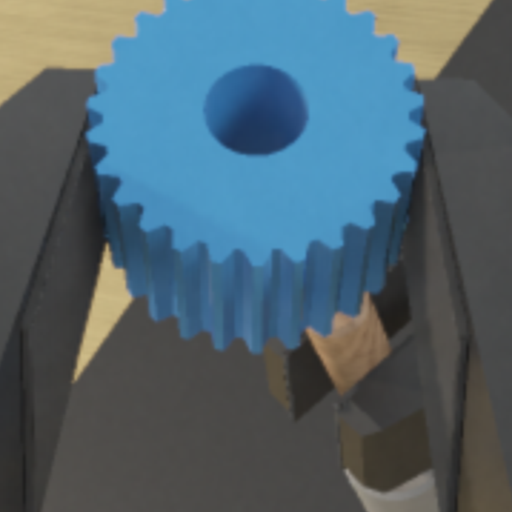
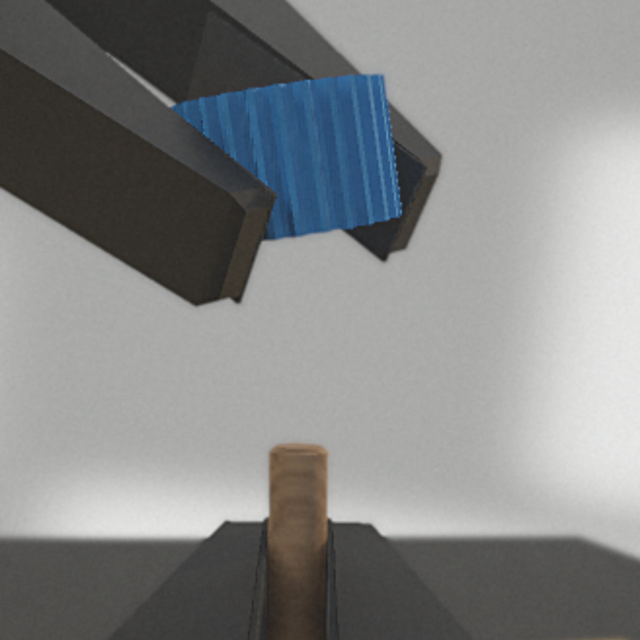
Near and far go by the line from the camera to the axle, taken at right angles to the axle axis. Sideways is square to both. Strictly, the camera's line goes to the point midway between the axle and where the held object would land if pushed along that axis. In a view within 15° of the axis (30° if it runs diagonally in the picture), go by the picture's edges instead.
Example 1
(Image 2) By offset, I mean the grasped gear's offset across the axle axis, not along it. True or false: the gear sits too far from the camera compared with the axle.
True

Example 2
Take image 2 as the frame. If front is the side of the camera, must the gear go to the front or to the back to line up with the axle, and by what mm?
To the front, 2.7 mm.

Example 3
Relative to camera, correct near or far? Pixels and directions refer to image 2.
Near

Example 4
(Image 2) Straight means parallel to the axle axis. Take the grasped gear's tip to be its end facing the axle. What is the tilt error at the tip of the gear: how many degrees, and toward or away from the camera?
9° away from the camera

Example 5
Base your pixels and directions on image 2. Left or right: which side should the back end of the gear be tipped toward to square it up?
Right

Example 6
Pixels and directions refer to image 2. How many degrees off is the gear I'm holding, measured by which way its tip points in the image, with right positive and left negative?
9°
